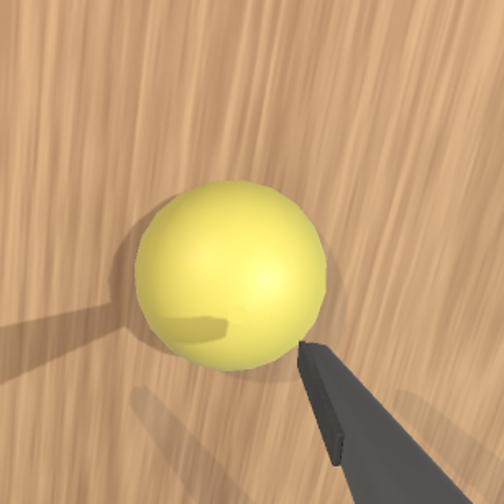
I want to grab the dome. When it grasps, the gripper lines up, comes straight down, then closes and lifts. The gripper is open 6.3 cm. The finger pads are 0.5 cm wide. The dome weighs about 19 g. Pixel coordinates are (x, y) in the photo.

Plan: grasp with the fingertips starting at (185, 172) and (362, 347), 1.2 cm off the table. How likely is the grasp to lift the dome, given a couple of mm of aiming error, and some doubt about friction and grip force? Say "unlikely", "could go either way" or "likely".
could go either way
